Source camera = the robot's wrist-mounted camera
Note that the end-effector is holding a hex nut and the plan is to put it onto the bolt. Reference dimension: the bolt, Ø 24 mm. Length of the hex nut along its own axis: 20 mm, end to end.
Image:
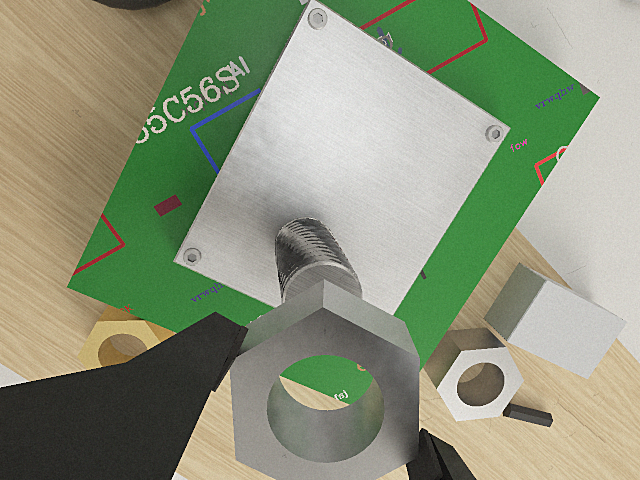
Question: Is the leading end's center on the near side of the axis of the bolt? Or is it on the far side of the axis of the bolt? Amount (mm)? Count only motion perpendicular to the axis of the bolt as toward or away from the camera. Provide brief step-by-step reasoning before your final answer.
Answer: Leading end at (326, 365), bolt at (323, 301)
Gap along the axis ≈ 19.9 mm
Pushed straight on, it lands at (316, 328)
Its miss has a component of 24.0 px to the far side
Scale that way ≈ 3.17 px/mm
Offset = 24.0 / 3.17 = 7.6 mm
Final answer: far side, 7.6 mm
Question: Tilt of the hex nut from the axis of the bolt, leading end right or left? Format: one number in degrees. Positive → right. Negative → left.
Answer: 7
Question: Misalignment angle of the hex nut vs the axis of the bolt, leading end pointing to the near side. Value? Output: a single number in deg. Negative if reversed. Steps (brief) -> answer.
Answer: Leading end at (326, 365)
20 mm back along its center line: (325, 409)
If it were straight, that would be at (340, 417)
The difference has a component of 11.0 px to the near side
At about 4.06 px/mm, that's 11.0 / 4.06 = 2.7 mm
Its tail end leans asin(2.7 / 20) = 8° that way, so its leading end points to the far side
Final answer: -8
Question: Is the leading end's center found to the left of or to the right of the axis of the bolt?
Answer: left
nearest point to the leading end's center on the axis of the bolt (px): (334, 334)
